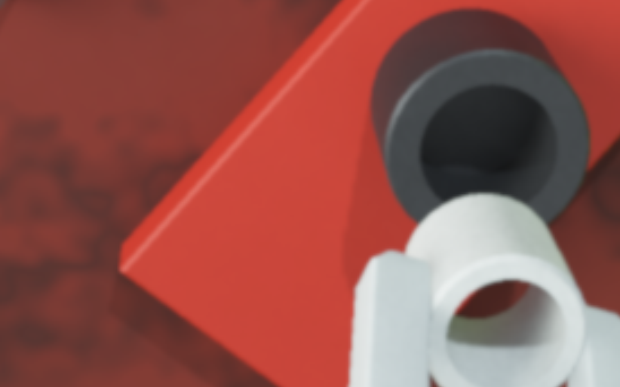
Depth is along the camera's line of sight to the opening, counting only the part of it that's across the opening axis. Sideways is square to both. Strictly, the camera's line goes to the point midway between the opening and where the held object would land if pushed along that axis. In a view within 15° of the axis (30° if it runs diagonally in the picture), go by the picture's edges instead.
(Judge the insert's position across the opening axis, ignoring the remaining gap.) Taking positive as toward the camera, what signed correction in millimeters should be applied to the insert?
+2.0 mm
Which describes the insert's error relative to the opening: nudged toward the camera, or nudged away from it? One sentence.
It's nudged away from the camera.
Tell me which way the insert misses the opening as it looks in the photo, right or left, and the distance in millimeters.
Left, 5.1 millimeters
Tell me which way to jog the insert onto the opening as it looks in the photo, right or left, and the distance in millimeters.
Right, 5.1 millimeters
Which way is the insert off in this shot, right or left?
It's off to the left.
